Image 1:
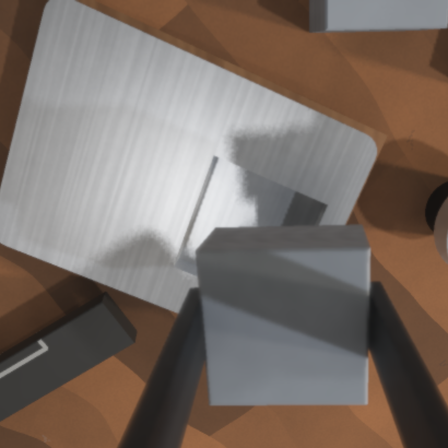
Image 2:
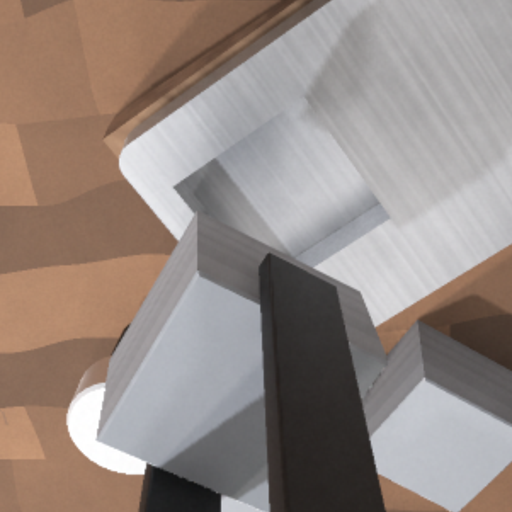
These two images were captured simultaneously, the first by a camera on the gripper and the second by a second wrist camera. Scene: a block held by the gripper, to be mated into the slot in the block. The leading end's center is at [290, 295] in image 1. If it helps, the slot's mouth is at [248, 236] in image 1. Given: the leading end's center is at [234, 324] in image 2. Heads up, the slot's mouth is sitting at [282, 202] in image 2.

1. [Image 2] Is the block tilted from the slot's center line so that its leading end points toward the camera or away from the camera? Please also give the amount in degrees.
Away, 1 degree

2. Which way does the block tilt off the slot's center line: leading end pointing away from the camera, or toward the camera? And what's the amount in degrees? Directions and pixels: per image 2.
Away, 1 degree

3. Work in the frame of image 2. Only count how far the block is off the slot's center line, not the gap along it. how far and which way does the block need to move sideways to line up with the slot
12 mm right

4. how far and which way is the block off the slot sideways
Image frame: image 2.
12 mm left

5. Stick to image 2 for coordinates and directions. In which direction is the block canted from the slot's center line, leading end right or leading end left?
Left

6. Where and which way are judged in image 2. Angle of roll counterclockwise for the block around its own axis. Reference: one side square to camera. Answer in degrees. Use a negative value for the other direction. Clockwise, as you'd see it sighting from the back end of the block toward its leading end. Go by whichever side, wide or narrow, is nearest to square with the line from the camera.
-34

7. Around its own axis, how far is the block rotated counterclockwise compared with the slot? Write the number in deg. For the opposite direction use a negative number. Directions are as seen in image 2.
25

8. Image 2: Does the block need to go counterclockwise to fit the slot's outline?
No

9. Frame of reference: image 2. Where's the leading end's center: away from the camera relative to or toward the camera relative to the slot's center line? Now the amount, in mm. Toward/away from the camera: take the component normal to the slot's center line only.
Away, 7 mm

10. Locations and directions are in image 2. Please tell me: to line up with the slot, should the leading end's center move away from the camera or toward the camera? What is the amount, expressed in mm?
Toward, 7 mm
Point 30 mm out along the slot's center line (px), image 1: [239, 262]
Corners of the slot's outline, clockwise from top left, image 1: [213, 155], [327, 204], [280, 310], [173, 266]
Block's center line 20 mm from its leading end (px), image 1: [286, 324]
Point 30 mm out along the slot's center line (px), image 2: [294, 264]
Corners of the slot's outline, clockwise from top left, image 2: [172, 186], [303, 96], [390, 218], [263, 299]
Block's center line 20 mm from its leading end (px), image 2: [239, 388]
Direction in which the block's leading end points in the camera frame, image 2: [-0.05, -0.32, 0.94]
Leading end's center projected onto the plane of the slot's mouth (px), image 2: [231, 234]
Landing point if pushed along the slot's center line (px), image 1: [291, 255]

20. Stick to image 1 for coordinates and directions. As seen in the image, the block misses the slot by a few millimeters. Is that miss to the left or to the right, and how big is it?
To the right, 13 mm

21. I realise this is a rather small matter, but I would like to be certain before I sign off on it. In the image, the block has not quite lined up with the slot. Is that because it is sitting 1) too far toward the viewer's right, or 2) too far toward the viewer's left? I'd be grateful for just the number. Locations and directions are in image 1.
1
